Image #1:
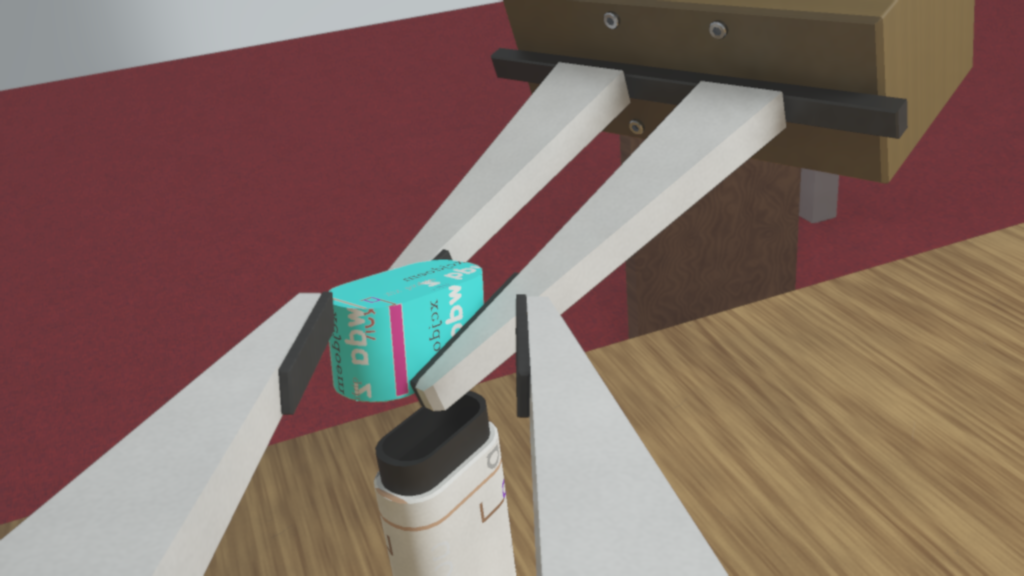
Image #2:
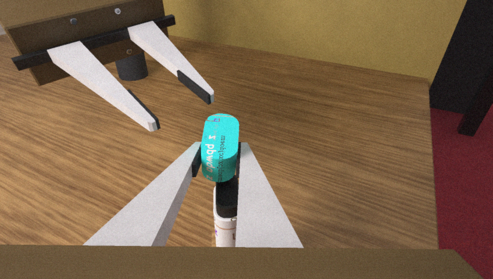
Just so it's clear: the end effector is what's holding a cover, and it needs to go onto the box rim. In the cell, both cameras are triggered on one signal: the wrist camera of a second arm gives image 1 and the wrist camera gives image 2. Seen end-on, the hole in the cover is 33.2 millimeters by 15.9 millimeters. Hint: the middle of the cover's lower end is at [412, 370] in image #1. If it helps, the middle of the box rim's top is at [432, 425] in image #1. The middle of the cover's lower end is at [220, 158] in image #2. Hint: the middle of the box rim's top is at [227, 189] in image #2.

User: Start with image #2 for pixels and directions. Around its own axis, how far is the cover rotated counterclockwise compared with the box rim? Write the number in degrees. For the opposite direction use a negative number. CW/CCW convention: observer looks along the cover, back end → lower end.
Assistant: -5

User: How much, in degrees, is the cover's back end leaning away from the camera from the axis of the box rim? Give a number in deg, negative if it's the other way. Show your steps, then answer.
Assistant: Lower end at [220, 158]
20 mm back along its center line: [220, 135]
If it were straight, that would be at [218, 131]
The difference has a component of 3.4 px towards the camera
At about 0.93 px/mm, that's 3.4 / 0.93 = 3.7 mm
Its back end leans asin(3.7 / 20) = 11° that way, so its lower end points away from the camera
Answer: -11

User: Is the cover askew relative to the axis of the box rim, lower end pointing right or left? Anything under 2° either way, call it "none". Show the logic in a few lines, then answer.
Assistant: Lower end at [220, 158]
20 mm back along its center line: [220, 135]
If it were straight, that would be at [218, 131]
The difference has a component of 2.1 px right
At about 1.7 px/mm, that's 2.1 / 1.7 = 1.2 mm
Its back end leans asin(1.2 / 20) = 3° that way, so its lower end points left
Answer: left

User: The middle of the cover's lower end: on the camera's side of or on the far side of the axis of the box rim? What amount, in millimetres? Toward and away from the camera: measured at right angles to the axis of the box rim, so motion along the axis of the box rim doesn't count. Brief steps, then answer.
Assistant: Image #2: lower end at [220, 158], box rim at [227, 189]
Image #1: lower end at [412, 370], box rim at [432, 425]
Let g be the gap along the axis, d the offset away from image #2's camera, and s the offset to the right in image #2
s ≈ -3.8 mm
In image #2 it looks 20.0 mm out along the axis: 0.71 g + 0.71 d + 0.01 s = 20.0
In image #1 it looks 13.1 mm out along the axis: 0.81 g - 0.4 d + 0.42 s = 13.1
Solving: g = 21.5 mm, d = 6.7 mm
Answer: 6.7 mm to the far side
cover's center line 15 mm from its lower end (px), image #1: [407, 307]
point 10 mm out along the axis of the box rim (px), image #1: [426, 391]
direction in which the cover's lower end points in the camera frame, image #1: [0.04, 0.95, 0.30]
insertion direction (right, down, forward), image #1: [0.10, 0.88, 0.47]
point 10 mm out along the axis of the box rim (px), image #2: [226, 178]
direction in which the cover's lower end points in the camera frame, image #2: [-0.09, 0.71, 0.70]
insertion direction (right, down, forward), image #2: [-0.01, 0.82, 0.57]
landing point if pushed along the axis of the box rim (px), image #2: [221, 182]
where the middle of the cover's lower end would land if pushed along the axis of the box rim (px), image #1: [425, 445]

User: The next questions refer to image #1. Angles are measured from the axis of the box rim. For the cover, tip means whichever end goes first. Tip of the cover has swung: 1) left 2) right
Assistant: 1

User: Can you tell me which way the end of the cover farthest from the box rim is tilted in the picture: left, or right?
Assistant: Right

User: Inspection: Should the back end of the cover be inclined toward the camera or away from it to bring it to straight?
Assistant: The back end should be inclined 10° toward the camera.

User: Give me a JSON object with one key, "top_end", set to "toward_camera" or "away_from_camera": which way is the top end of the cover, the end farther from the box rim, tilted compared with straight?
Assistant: {"top_end": "away_from_camera"}
